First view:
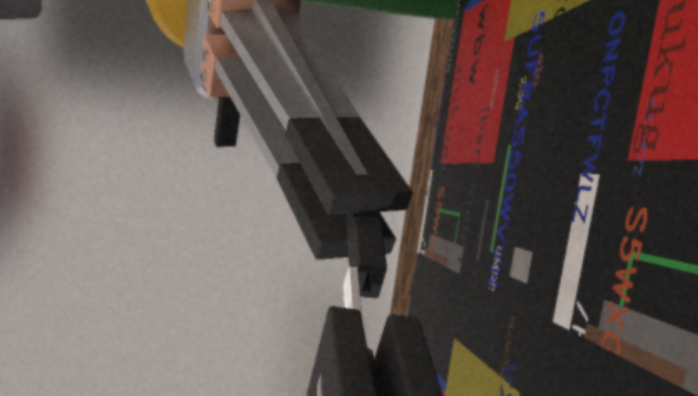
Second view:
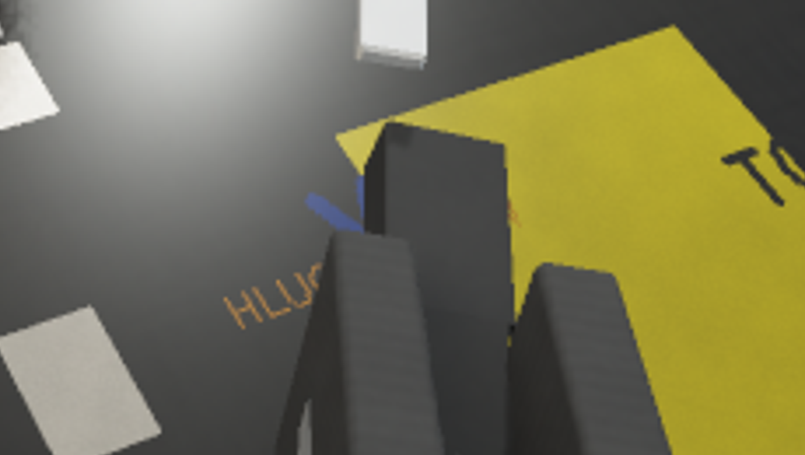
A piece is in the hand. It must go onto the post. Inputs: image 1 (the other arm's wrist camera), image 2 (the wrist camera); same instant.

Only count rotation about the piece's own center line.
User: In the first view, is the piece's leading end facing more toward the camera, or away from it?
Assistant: toward
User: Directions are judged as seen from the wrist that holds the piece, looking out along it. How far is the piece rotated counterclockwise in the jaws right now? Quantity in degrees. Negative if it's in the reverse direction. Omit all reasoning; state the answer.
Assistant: -3.2
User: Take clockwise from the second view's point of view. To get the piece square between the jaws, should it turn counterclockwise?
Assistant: yes
